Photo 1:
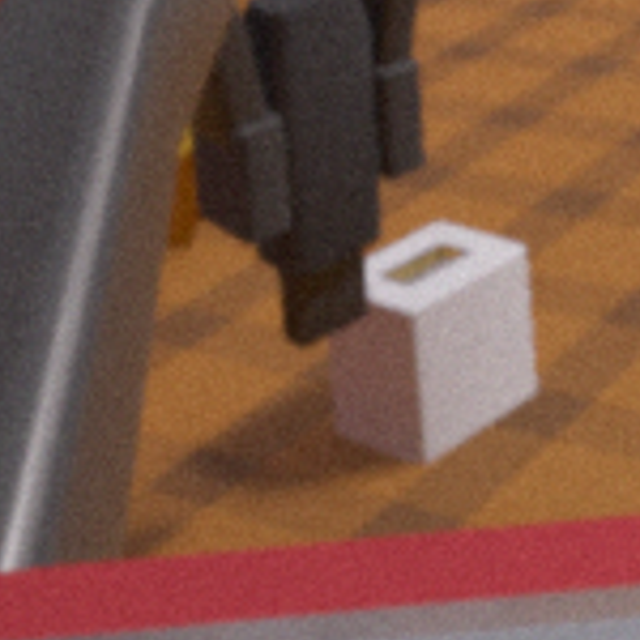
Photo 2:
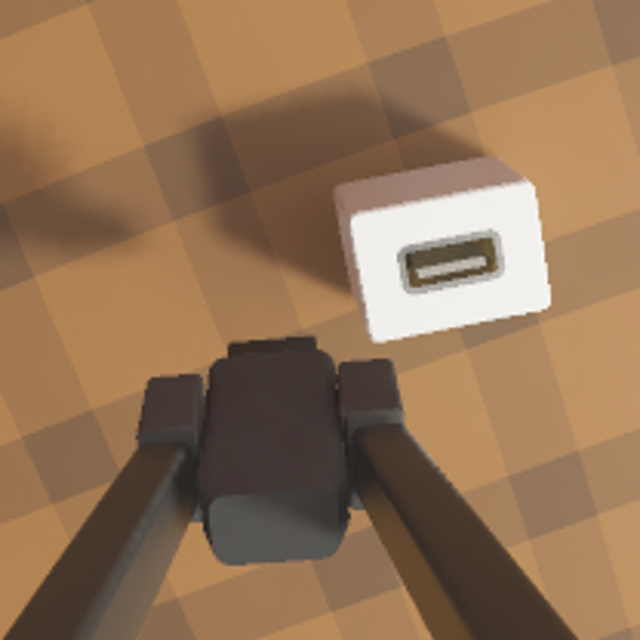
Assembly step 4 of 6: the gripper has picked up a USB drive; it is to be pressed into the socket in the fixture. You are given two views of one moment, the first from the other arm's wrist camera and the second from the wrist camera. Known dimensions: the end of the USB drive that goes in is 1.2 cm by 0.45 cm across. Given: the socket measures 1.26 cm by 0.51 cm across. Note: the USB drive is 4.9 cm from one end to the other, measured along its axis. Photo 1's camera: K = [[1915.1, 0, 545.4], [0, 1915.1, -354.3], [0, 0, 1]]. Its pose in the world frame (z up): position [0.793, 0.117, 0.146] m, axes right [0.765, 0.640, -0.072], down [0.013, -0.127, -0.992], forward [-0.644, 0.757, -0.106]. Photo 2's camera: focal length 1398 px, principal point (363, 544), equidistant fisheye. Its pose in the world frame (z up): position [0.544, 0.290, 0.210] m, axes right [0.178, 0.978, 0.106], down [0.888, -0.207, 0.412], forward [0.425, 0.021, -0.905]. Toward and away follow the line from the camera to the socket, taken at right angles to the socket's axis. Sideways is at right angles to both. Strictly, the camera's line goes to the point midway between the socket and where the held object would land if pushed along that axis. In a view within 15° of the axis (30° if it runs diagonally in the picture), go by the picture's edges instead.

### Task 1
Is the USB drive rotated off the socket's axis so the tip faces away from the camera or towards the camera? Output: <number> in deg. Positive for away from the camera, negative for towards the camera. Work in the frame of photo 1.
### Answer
6

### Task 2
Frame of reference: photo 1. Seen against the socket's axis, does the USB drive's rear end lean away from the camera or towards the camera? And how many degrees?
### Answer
6° towards

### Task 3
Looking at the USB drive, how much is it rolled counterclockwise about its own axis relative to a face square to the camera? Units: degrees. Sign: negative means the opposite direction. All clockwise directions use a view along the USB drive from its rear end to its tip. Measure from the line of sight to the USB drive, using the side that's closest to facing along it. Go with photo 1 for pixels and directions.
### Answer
35

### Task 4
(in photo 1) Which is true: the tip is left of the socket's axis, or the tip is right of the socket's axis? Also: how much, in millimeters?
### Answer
15 mm left

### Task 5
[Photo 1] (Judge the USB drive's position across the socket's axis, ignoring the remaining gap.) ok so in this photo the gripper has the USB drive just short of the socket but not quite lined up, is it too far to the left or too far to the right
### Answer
too far to the left

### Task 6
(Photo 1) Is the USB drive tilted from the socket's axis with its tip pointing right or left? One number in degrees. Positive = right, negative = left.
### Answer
-1

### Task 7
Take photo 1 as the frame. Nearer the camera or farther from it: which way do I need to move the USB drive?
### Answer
Farther from it.

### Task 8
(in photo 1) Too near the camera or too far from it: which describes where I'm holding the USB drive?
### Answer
Too near the camera.

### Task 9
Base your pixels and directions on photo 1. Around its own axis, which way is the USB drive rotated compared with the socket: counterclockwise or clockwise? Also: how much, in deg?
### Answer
7° clockwise

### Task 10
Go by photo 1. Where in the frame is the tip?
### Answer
(327, 327)

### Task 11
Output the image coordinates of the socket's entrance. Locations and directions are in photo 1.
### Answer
(425, 264)

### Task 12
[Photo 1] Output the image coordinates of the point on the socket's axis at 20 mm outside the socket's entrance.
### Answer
(414, 136)

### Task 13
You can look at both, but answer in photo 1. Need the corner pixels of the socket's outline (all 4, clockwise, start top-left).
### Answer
(383, 275), (441, 245), (465, 252), (408, 283)

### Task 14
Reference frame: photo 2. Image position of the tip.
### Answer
(273, 353)

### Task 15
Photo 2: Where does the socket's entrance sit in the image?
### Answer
(451, 262)

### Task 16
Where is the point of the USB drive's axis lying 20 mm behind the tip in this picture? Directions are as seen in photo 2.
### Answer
(273, 413)

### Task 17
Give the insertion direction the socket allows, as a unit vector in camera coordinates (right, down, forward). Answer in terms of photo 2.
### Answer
[-0.11, -0.41, 0.91]

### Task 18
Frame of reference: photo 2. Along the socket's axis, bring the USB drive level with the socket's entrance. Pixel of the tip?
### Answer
(272, 347)

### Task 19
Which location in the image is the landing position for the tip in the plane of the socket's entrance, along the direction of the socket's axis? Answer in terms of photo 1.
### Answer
(329, 346)

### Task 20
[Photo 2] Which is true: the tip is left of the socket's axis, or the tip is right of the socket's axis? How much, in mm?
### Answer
27 mm left
